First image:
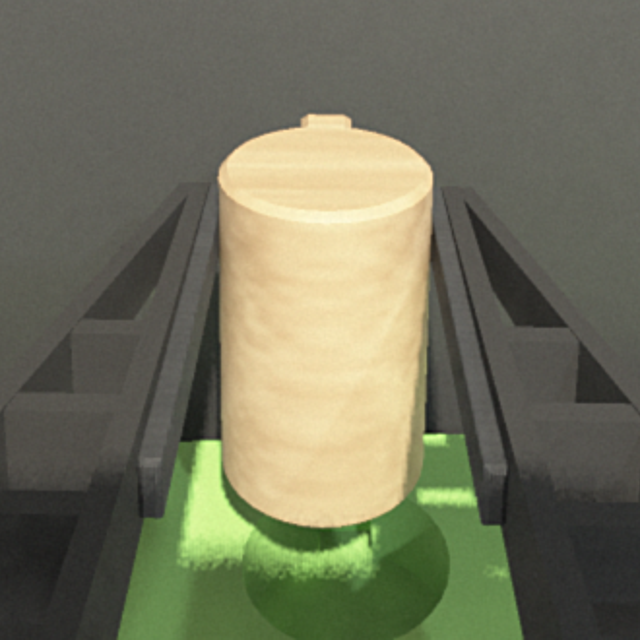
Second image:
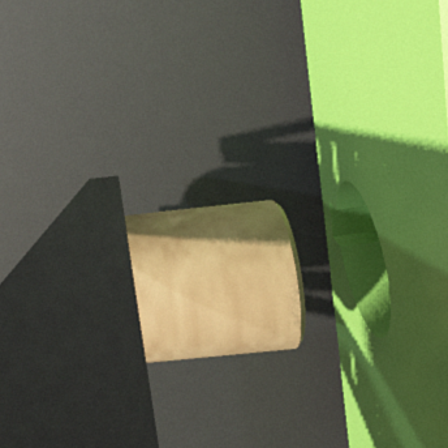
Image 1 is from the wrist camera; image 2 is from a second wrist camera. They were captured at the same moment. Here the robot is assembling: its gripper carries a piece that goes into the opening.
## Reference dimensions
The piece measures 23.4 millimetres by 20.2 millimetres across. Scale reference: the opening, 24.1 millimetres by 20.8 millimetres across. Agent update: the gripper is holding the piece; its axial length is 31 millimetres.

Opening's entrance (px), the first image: [345, 557]
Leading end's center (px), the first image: [322, 455]
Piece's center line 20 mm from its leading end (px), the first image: [324, 275]
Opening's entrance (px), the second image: [360, 257]
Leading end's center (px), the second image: [287, 271]
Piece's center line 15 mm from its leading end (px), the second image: [181, 282]
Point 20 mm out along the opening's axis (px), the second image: [214, 277]
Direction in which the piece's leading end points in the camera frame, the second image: [0.99, -0.11, -0.04]
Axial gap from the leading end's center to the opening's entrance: 9.6 mm
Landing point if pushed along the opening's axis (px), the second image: [356, 262]
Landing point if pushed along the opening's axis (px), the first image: [325, 538]
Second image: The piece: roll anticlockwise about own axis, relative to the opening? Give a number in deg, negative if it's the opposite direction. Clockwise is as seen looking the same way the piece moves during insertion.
-1
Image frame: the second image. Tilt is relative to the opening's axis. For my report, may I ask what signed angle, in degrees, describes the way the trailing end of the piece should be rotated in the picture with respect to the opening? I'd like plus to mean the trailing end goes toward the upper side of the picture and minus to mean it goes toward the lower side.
-2°
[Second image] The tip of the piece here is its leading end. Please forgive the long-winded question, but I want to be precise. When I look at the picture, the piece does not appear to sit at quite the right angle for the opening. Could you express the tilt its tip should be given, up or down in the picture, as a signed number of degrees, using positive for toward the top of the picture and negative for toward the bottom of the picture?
+2°
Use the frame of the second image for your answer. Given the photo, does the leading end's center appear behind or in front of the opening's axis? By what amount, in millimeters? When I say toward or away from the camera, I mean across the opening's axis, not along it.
3.1 mm behind
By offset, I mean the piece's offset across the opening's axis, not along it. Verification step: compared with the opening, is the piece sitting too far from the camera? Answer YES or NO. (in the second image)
YES
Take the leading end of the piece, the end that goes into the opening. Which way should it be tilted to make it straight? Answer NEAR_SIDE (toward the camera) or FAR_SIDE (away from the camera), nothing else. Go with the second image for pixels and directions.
NEAR_SIDE
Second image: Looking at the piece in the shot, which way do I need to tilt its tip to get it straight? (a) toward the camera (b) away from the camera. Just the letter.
a
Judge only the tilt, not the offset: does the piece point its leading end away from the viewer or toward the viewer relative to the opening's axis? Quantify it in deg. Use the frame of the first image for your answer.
1° away
